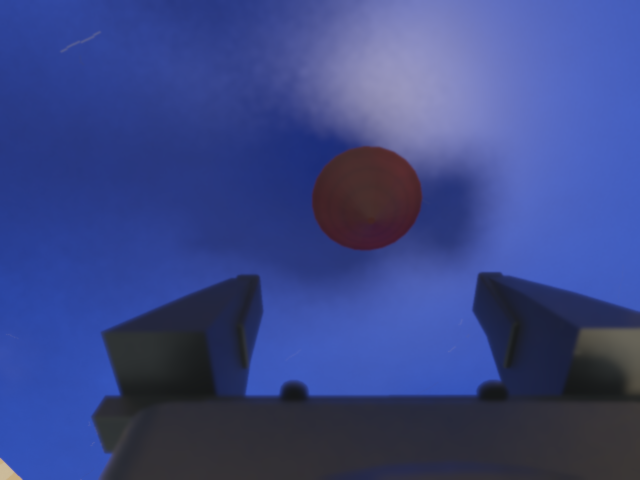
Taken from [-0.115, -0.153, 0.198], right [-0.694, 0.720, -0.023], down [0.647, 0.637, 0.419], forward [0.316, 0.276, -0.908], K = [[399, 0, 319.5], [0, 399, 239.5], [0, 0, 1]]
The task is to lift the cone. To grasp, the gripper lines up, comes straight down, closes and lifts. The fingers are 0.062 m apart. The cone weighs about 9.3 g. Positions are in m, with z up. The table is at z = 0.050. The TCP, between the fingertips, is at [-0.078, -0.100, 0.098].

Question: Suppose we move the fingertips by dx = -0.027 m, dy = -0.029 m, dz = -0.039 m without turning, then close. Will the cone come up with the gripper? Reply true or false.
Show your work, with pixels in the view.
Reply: Open fingertips: [266, 133] and [449, 129]
Their height above the table: 0.010 m
Way in: clear.
Between the pads: nothing. They close 0.012 m to the side of it.
Answer: false

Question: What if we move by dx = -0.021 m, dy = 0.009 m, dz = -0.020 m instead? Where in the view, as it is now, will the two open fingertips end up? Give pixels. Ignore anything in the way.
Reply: [332, 239] and [523, 236]

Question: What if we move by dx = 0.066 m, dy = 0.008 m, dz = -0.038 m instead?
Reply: [193, 348] and [334, 347]
